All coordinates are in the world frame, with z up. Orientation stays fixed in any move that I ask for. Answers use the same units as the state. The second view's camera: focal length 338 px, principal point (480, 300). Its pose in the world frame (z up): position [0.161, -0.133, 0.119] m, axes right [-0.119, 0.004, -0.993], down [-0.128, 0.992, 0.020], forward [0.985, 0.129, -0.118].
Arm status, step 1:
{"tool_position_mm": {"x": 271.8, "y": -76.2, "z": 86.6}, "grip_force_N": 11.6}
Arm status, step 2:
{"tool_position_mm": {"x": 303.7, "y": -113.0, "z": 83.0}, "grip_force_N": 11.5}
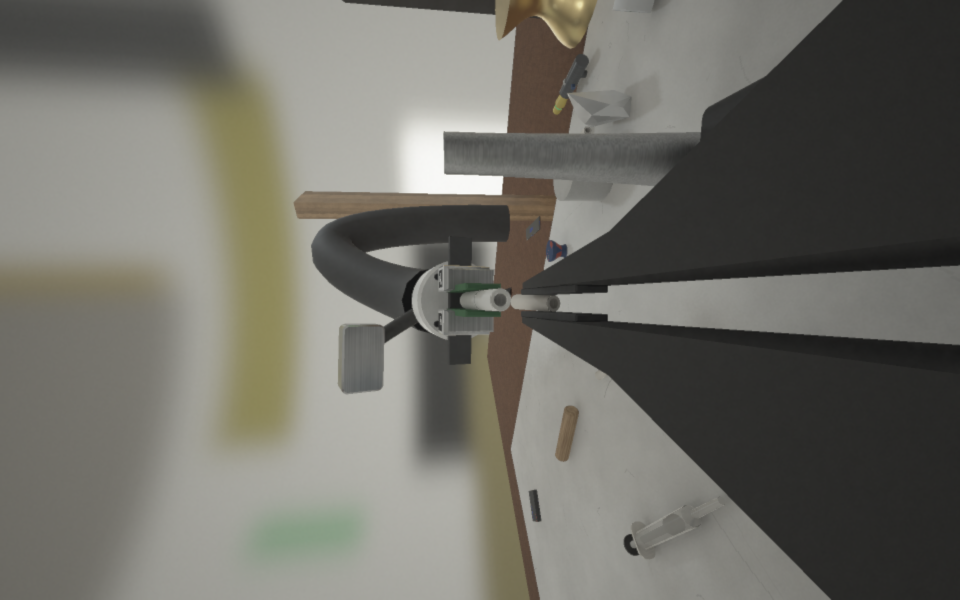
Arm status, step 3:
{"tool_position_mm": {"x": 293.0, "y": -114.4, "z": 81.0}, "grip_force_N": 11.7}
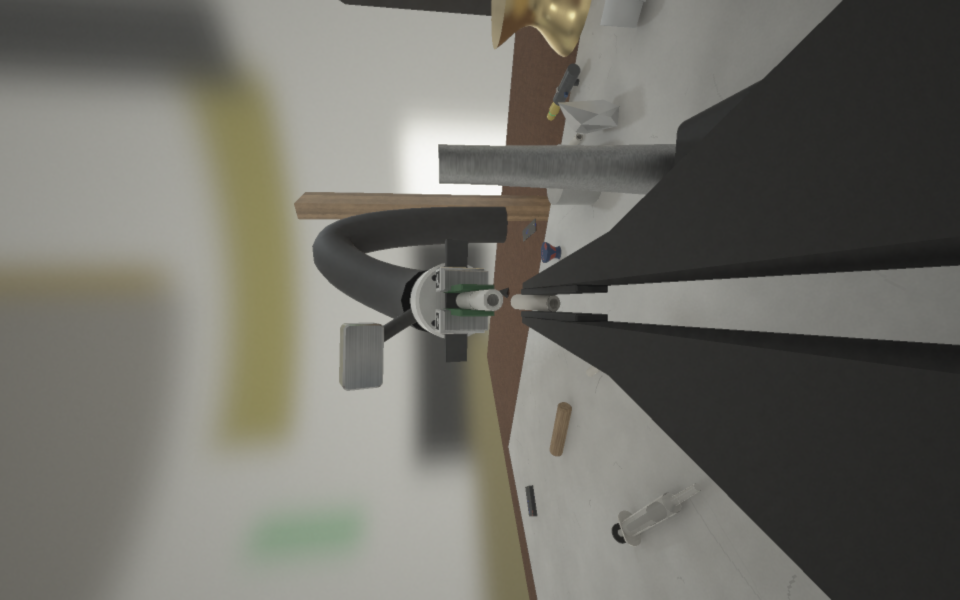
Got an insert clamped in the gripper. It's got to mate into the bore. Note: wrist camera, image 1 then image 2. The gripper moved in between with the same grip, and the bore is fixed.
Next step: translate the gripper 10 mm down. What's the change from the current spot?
{"x": 0.0, "y": 0.0, "z": -10.0}

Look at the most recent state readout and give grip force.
11.7 N
